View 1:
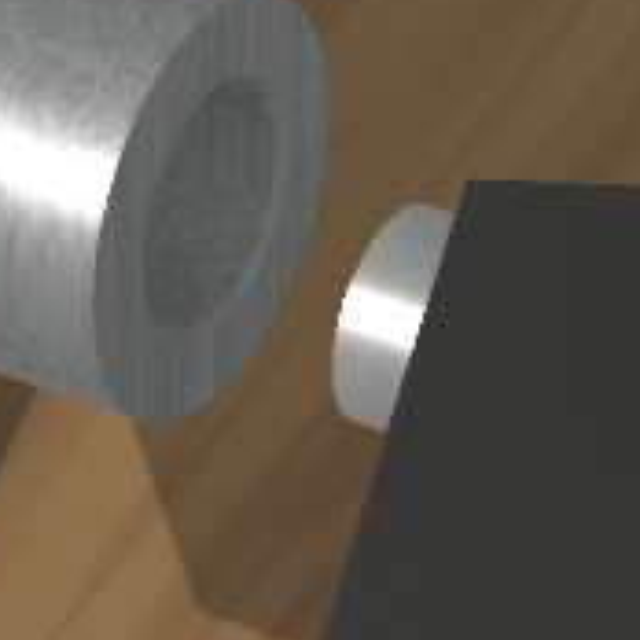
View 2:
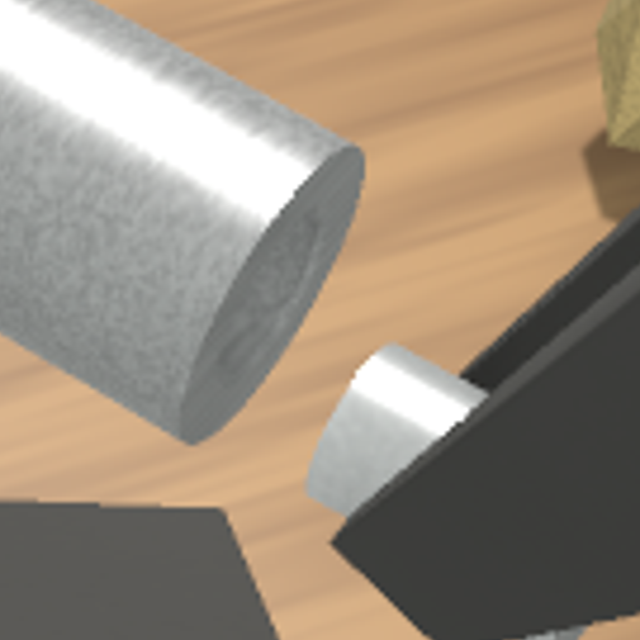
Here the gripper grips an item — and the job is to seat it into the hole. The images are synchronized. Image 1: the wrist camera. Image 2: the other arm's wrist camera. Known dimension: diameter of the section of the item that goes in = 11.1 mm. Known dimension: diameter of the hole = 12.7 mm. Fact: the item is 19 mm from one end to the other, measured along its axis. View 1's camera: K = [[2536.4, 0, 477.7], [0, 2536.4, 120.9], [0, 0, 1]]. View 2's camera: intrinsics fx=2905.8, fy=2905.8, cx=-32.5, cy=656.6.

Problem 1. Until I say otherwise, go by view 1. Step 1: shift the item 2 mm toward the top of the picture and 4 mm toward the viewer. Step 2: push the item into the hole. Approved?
Yes. It's already straight, so go ahead.
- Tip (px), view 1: (391, 312)
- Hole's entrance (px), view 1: (218, 208)
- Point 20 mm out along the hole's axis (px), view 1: (590, 319)
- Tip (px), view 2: (352, 420)
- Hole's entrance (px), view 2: (272, 297)
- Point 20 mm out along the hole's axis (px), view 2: (540, 451)
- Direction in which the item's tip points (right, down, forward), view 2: [-0.81, -0.50, 0.30]
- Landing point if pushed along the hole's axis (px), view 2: (235, 352)
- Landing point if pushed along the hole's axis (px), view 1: (235, 264)
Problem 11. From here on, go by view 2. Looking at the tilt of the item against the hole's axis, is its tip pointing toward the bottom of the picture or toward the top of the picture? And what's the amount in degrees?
1 degree down
